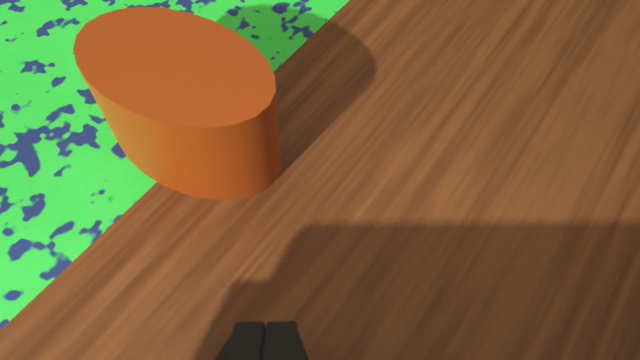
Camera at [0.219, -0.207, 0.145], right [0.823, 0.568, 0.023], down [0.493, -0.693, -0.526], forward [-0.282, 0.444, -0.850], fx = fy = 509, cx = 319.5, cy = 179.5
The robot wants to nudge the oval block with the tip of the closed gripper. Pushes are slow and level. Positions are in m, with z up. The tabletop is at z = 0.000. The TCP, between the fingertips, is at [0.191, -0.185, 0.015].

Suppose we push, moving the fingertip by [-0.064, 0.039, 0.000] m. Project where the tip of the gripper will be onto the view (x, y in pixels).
[183, 118]

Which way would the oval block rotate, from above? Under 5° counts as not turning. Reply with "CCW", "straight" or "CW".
straight
